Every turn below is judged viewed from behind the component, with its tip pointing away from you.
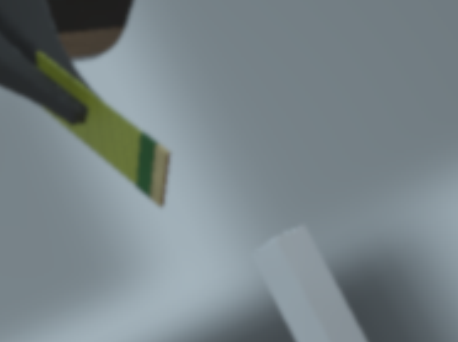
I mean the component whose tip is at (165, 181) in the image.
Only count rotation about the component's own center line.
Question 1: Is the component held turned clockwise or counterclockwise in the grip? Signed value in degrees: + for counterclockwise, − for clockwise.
-19
